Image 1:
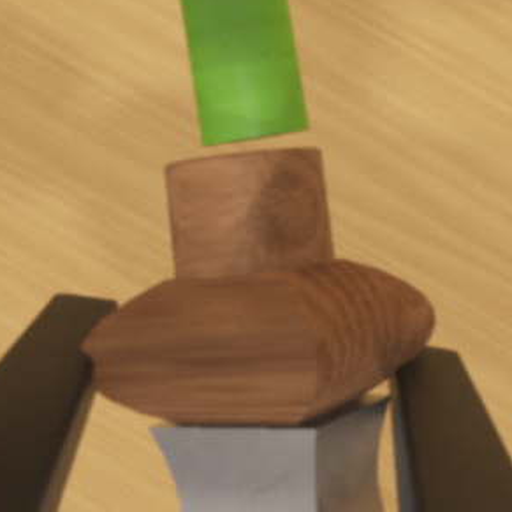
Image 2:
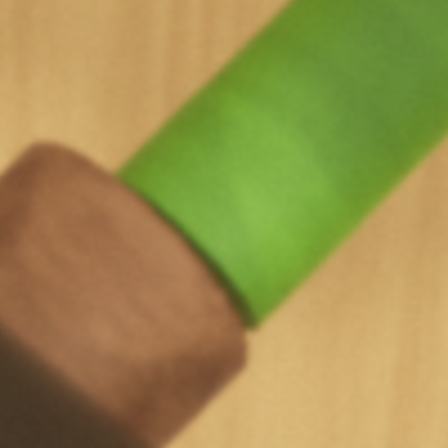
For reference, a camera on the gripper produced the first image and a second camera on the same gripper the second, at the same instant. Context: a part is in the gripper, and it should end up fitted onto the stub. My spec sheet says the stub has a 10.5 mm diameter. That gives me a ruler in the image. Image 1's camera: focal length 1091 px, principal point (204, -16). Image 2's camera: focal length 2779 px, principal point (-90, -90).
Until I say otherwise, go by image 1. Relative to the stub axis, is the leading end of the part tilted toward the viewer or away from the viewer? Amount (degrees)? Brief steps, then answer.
If it were straight, the part would be seen about 90° from end-on
It's seen about 87° from end-on
Its back end leans 90 - 87 = 3° toward the viewer, so its leading end points away from the viewer
=> 3 deg away
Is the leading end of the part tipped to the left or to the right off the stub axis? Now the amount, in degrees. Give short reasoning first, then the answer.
Leading end at (242, 156)
30 mm back along its center line: (280, 491)
If it were straight, that would be at (294, 485)
The difference has a component of 15.0 px to the left
At about 11.03 px/mm, that's 15.0 / 11.03 = 1.4 mm
Its back end leans asin(1.4 / 30) = 3° that way, so its leading end points to the right
=> 3 deg right
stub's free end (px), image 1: (256, 138)
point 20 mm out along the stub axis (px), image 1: (291, 353)
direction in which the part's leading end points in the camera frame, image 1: [-0.11, -0.97, 0.21]
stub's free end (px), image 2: (180, 255)
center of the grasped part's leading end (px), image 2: (140, 252)
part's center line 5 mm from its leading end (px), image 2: (68, 321)
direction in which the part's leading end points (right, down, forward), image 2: [0.72, -0.64, 0.28]
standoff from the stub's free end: 1.5 mm
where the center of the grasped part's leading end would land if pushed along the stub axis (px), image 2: (161, 231)
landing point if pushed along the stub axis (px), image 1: (239, 140)
